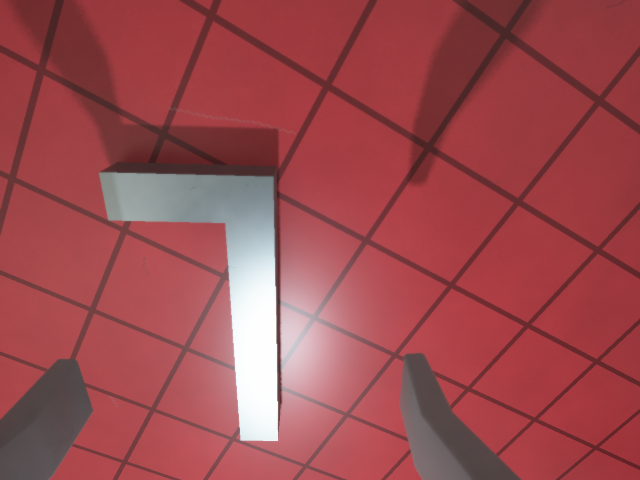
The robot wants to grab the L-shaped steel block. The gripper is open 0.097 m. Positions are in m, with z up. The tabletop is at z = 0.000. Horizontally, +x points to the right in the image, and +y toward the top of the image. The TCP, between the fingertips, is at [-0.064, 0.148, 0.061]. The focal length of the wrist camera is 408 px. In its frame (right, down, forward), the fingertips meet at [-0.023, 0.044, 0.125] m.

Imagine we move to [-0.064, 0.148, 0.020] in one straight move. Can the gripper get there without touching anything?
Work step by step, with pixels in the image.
Path of the gripper's tip: [244, 384] to [260, 308]
Height above the table: 0.061 m to 0.020 m
Nothing is in the way.
Answer: Yes
